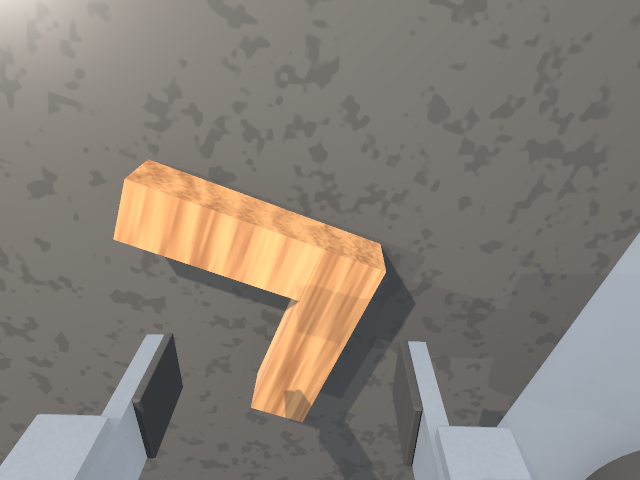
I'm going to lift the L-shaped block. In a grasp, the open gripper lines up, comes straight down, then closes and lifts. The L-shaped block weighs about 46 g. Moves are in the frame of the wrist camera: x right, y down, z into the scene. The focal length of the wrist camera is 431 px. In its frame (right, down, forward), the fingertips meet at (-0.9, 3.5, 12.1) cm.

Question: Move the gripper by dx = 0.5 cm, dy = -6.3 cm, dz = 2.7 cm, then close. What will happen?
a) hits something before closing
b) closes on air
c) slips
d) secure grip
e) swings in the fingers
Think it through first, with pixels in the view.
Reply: Open fingertips: (220, 155) and (396, 159)
Their height above the table: 0.7 cm
Way in: clear.
Between the pads: nothing. They close 0.5 cm to the side of it.
Answer: b

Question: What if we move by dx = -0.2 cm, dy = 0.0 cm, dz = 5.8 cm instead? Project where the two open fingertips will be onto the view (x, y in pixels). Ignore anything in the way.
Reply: (219, 321) and (365, 325)

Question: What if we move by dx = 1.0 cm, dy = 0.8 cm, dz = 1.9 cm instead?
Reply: (227, 367) and (414, 372)
